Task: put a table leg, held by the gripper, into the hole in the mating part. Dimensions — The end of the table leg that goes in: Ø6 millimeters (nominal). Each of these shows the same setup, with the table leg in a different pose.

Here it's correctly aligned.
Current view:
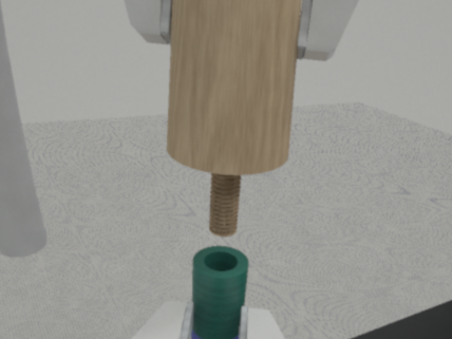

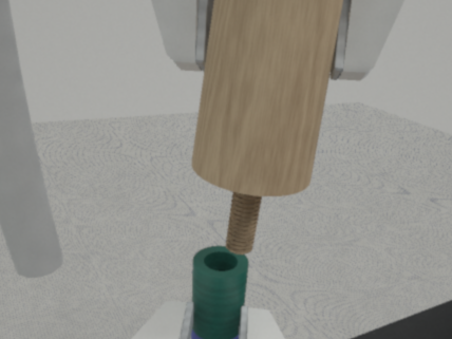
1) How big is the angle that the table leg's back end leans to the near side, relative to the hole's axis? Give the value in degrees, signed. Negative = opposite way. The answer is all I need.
-1.0
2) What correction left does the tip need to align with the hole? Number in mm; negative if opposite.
3.6
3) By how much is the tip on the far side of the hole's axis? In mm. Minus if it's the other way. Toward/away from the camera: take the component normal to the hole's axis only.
-1.3
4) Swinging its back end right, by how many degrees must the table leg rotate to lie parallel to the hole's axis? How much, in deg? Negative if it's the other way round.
-3.5
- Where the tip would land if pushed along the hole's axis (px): x=237, y=265

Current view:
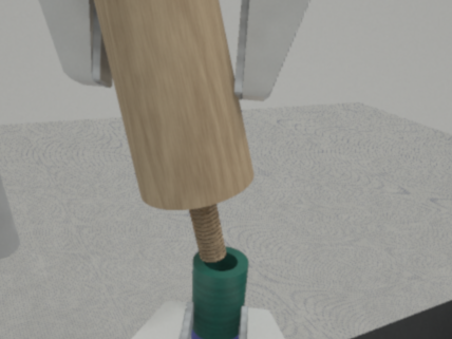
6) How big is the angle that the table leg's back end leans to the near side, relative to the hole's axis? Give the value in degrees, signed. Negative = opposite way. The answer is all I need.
-0.6
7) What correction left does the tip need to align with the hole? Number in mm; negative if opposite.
-1.7
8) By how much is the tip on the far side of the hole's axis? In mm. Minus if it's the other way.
1.1
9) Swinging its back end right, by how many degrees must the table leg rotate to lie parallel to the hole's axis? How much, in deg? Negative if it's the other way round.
12.9
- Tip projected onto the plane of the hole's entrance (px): x=213, y=257

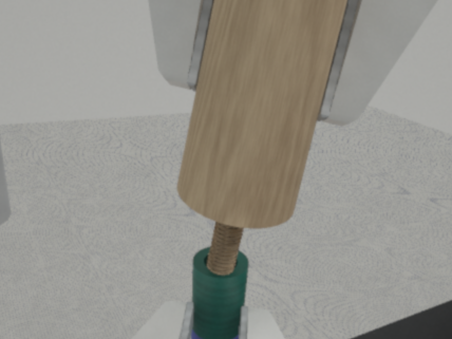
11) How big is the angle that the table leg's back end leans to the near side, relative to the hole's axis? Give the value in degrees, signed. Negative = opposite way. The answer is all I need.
1.7
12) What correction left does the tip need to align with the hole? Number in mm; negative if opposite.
0.0
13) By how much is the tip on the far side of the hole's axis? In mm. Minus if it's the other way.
-2.8
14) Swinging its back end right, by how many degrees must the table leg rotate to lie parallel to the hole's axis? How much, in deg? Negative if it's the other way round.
-7.3
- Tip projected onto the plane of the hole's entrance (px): x=220, y=268
